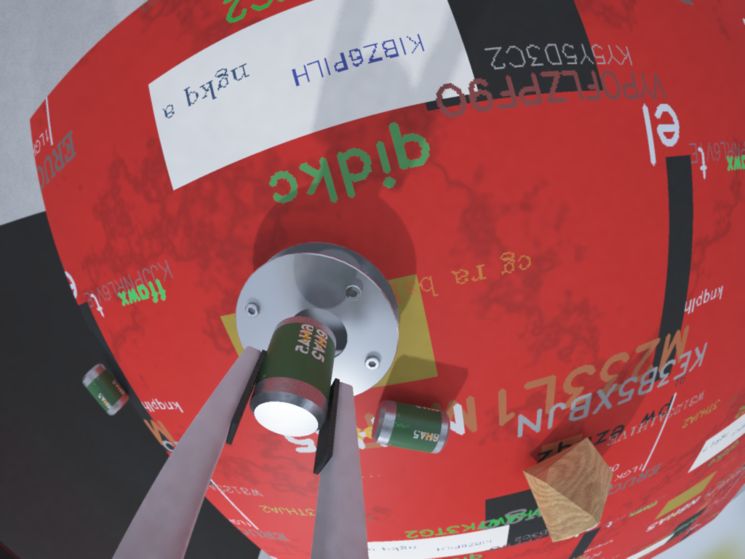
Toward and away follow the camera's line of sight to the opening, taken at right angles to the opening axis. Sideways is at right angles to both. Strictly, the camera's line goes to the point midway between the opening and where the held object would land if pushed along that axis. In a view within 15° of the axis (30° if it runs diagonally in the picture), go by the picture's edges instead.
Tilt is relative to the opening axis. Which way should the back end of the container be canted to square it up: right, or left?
It should be canted left.
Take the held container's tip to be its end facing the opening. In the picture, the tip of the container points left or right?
left
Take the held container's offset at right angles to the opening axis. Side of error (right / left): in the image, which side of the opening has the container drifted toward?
Left
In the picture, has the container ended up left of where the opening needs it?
Yes
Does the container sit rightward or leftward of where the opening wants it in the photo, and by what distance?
Leftward, 3.8 mm
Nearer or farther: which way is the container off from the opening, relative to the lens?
Nearer
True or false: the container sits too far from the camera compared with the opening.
False
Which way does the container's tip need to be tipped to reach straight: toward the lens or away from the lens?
Away from the lens, by 10°.
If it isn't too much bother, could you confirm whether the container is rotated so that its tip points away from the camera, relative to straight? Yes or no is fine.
No
